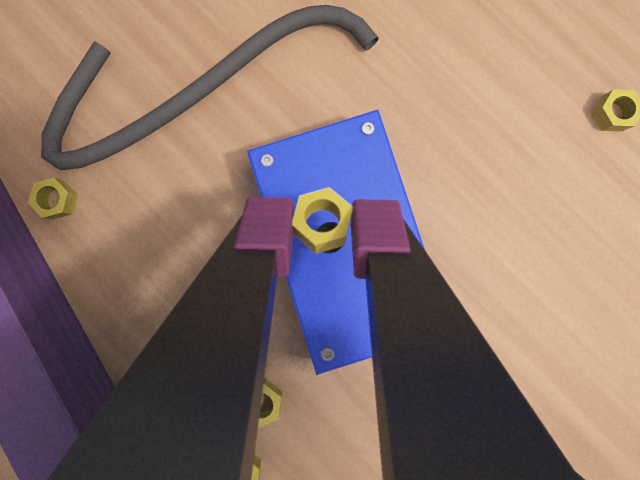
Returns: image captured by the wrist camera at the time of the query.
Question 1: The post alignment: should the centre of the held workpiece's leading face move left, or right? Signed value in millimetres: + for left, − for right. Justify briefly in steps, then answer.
Bottom at (322, 226), post at (330, 237)
Gap along the axis ≈ 3.2 mm
Pushed straight on, it lands at (322, 227)
Its miss has a component of 8.2 px left
Scale that way ≈ 3.98 px/mm
Offset = 8.2 / 3.98 = 2.1 mm
Final answer: -2.1
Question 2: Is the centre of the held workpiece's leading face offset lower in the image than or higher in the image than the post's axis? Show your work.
Bottom at (322, 226), post at (330, 237)
Gap along the axis ≈ 3.2 mm
Pushed straight on, it lands at (322, 227)
Its miss has a component of 10.2 px up in the image
Scale that way ≈ 3.97 px/mm
Offset = 10.2 / 3.97 = 2.6 mm
Final answer: higher
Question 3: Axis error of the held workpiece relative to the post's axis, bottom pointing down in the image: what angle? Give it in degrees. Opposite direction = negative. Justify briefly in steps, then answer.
Bottom at (322, 226)
10 mm back along its center line: (322, 210)
If it were straight, that would be at (322, 223)
The difference has a component of 13.3 px up in the image
At about 4.48 px/mm, that's 13.3 / 4.48 = 3.0 mm
Its rear end leans asin(3.0 / 10) = 17° that way, so its bottom points down in the image
Final answer: 17
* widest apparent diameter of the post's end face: 30 px
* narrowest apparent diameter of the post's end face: 30 px
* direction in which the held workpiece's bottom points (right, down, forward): [0.01, 0.35, 0.94]
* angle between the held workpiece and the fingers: 59°
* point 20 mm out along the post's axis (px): (332, 232)
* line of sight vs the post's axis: 3°
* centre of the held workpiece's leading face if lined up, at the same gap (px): (330, 236)
